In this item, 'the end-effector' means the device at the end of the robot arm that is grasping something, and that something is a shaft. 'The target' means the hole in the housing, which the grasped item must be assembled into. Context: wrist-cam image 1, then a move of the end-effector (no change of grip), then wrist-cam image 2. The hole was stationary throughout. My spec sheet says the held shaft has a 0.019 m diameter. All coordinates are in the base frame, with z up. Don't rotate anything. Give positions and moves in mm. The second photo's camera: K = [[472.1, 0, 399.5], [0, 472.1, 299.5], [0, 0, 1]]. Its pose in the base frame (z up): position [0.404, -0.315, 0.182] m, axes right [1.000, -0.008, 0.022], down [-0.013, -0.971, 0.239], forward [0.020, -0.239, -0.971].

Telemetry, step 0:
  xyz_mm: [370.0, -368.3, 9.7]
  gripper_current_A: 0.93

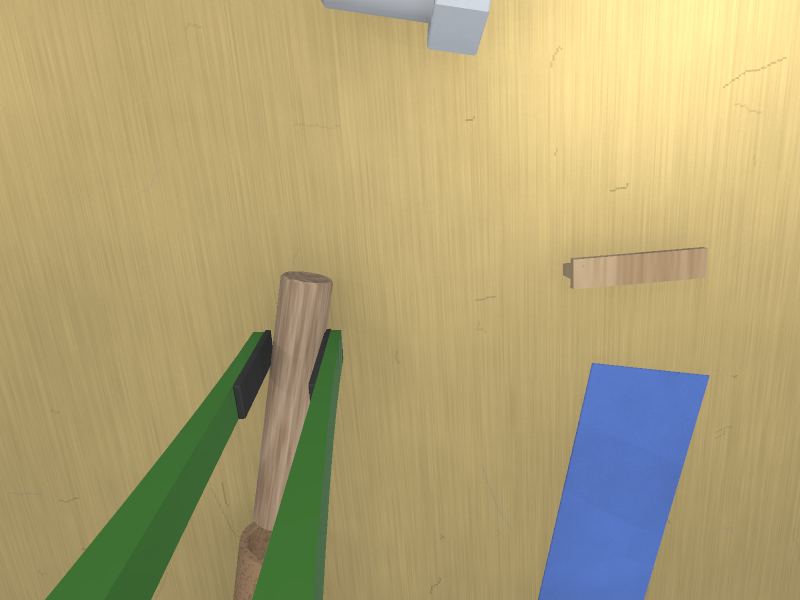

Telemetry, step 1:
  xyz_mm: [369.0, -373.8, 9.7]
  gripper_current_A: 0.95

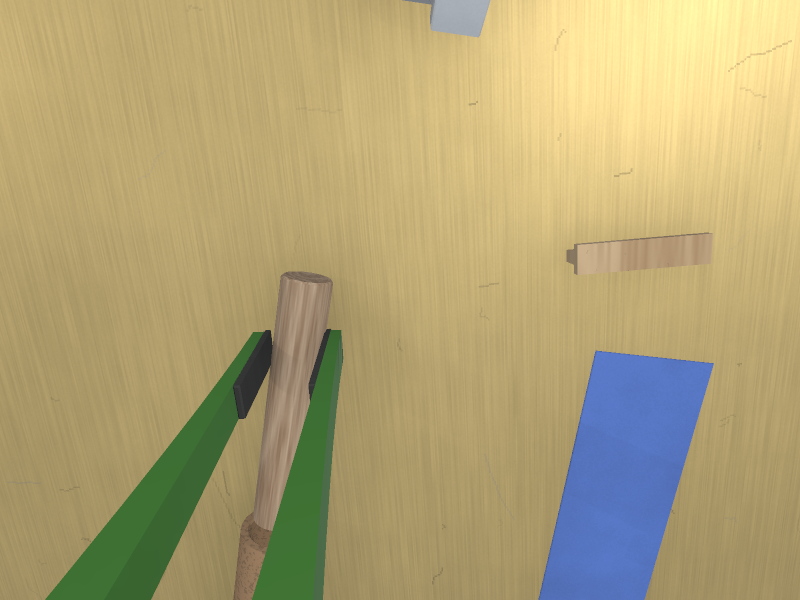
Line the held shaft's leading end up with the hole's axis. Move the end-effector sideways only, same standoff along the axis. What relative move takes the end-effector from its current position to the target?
[0.0, 0.0, 0.0]
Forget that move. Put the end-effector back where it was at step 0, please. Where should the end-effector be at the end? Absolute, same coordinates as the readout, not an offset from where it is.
[370.0, -368.3, 9.7]
